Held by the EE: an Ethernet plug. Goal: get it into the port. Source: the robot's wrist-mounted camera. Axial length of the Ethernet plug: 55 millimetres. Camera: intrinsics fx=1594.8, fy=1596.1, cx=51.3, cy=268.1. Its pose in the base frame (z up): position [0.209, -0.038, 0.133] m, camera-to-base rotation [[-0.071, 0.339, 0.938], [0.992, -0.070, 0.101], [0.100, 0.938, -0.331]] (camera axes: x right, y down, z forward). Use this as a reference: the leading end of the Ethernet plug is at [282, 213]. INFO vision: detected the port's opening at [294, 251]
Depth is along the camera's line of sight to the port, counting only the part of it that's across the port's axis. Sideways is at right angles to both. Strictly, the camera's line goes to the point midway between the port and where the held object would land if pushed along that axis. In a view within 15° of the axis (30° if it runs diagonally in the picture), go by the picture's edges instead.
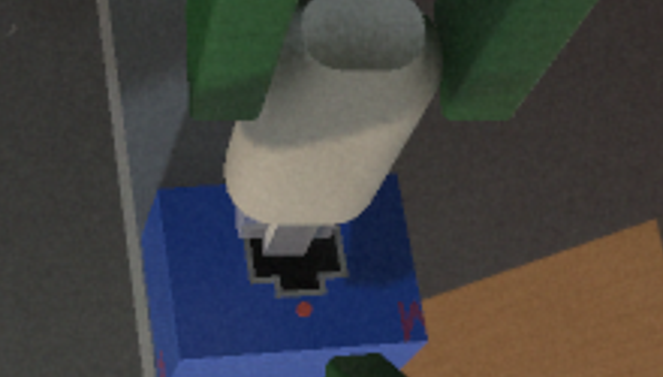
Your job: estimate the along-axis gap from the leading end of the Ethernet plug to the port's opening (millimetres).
14.0 mm
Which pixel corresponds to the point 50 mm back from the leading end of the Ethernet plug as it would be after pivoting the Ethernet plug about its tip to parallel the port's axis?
[387, 24]
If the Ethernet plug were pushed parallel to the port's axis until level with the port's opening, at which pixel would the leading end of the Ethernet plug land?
[260, 252]
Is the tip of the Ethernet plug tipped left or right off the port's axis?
Right
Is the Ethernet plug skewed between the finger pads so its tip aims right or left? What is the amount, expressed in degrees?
0 degrees
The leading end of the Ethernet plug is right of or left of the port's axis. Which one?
Left
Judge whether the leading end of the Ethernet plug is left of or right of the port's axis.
Left
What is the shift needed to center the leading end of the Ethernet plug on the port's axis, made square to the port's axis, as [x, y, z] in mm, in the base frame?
[0.0, 4.7, 0.2]
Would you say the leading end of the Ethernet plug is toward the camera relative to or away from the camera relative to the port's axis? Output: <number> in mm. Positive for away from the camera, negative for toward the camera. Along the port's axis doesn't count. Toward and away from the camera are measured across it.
-2.6
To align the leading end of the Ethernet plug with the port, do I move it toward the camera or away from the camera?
Away
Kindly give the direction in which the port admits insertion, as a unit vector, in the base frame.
[1.00, 0.00, 0.00]
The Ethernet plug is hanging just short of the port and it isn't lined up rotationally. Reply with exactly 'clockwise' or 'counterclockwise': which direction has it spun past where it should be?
clockwise
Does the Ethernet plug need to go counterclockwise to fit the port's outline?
Yes
